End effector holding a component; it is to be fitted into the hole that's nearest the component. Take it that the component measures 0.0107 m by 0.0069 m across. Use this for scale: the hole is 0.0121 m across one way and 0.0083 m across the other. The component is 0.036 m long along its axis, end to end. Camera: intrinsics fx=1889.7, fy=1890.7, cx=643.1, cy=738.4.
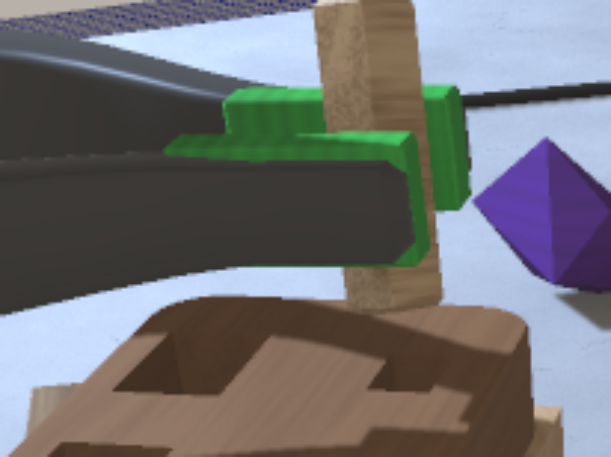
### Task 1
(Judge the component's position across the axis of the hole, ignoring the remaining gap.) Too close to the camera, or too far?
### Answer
Too close.
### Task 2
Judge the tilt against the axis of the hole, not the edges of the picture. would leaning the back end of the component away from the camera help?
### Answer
no
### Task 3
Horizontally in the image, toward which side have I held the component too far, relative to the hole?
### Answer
The left.
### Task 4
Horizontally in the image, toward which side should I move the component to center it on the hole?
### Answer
The right.
